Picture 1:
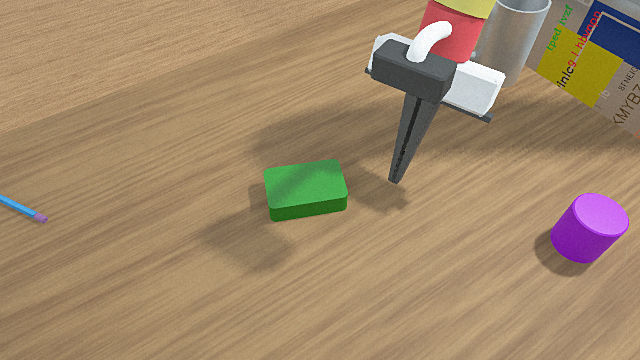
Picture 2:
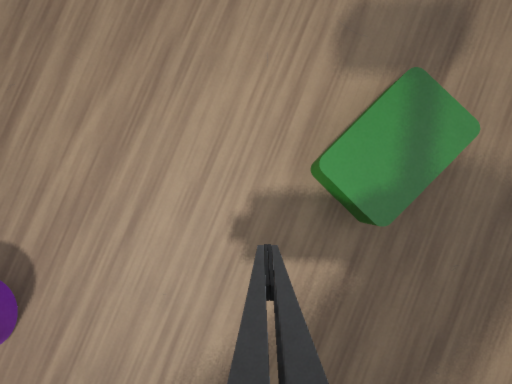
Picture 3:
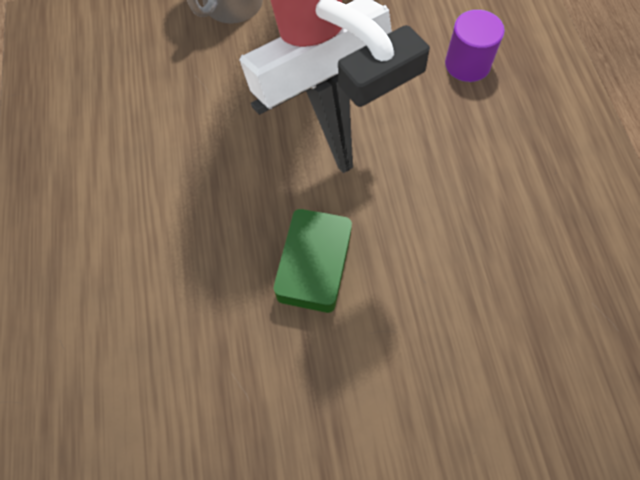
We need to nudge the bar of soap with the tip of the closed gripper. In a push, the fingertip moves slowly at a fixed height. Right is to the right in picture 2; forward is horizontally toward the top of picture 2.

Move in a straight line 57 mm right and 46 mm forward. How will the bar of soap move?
It slides along with almost no turn.
